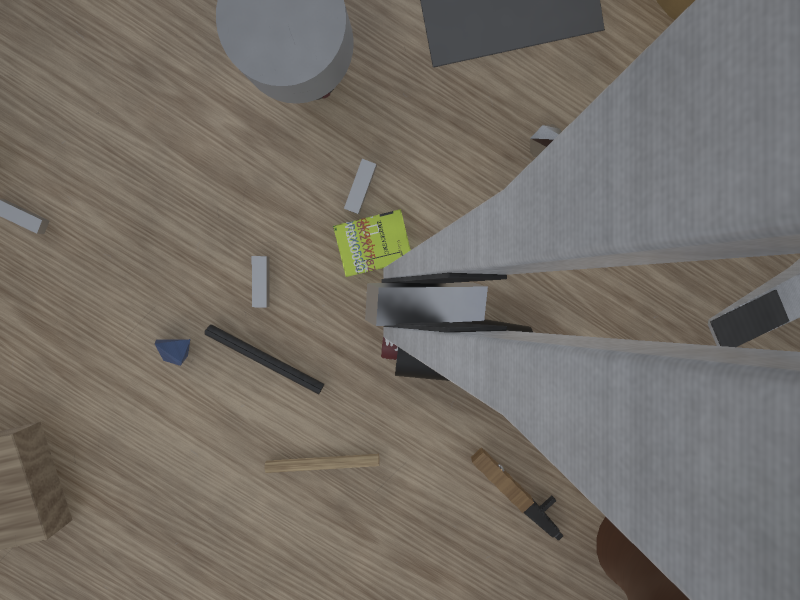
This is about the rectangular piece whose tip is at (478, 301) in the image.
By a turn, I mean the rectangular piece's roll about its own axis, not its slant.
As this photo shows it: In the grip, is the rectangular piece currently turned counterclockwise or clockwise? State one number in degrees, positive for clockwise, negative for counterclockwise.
11

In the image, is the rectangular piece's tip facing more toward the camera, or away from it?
away

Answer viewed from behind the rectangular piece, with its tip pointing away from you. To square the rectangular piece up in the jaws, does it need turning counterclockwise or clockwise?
counterclockwise
